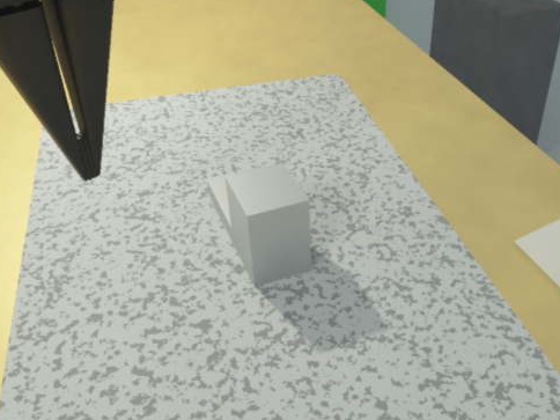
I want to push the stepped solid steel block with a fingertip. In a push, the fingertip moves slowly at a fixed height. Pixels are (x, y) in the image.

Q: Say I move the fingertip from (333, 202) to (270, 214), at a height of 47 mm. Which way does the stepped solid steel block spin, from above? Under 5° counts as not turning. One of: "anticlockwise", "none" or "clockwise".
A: clockwise
